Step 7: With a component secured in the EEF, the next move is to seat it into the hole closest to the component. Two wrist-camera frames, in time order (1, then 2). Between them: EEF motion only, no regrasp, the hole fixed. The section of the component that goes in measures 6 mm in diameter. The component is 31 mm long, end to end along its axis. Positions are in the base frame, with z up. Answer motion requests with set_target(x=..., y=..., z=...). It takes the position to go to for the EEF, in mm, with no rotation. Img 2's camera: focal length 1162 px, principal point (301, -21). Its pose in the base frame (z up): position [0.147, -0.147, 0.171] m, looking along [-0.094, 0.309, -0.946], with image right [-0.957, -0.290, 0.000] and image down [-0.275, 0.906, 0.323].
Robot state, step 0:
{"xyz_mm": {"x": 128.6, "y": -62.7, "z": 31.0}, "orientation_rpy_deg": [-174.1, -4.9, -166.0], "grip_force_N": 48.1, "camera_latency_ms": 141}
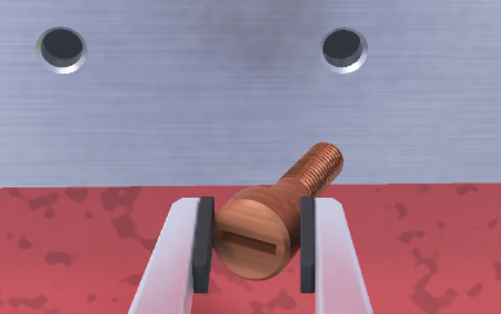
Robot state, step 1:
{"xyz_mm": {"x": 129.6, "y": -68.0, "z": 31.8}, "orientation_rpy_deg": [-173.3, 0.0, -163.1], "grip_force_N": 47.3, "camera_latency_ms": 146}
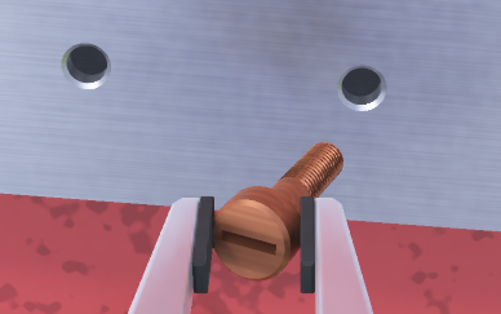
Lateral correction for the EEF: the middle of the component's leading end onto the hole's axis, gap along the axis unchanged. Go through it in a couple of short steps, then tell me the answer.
Now at {"x": 129.6, "y": -68.0, "z": 31.8}
Move by {"x": -5.3, "y": -4.7, "z": 0.0}
x: 129.6 - 5.3 = 124.3
y: -68.0 - 4.7 = -72.7
z: 31.8 + 0.0 = 31.8
Final answer: set_target(x=124.3, y=-72.7, z=31.8)

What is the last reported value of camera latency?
146 ms

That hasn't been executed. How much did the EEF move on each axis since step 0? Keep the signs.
{"x": 1.0, "y": -5.3, "z": 0.8}

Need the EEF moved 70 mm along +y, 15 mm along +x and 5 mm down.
set_target(x=144.6, y=2.0, z=26.8)
